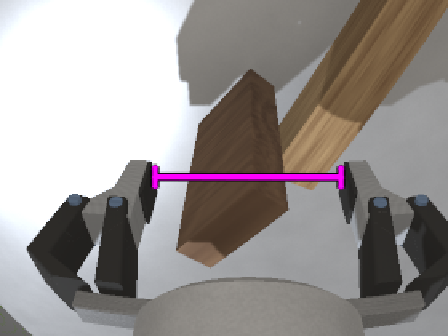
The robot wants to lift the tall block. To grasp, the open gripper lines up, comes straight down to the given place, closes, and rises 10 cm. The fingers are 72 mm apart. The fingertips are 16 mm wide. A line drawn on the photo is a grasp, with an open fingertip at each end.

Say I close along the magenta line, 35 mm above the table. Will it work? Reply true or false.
true
